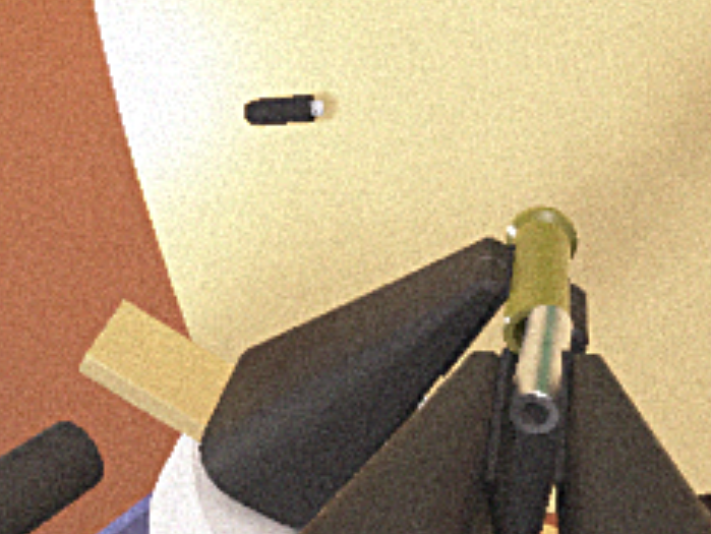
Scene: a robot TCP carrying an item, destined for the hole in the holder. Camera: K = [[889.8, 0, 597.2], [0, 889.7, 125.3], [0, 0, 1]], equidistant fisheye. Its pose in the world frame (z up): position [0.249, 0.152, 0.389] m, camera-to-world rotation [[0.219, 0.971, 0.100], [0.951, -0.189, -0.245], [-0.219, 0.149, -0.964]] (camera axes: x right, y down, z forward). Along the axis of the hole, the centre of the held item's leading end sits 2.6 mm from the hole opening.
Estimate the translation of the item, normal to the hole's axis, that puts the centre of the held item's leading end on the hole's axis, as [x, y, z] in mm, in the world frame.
[3.1, -3.4, -0.4]
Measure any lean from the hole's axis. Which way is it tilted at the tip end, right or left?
right
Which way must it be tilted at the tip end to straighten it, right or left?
left
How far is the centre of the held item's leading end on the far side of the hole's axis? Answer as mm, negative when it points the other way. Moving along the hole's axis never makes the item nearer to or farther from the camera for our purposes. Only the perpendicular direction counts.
-4
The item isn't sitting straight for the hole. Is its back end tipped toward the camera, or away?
Toward
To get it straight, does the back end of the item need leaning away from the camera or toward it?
Away from the camera
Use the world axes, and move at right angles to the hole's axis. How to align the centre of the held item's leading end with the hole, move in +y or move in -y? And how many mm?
-y, 3 mm
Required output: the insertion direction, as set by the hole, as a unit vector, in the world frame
[-0.30, -0.17, -0.94]
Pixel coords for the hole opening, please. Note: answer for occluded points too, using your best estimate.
(535, 334)
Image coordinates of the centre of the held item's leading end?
(549, 324)
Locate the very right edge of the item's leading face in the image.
(571, 326)
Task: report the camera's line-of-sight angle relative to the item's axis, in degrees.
30.3°
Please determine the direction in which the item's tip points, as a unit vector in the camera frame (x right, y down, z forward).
[0.03, -0.29, 0.96]
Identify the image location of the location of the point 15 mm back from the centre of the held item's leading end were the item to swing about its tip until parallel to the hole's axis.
(546, 383)
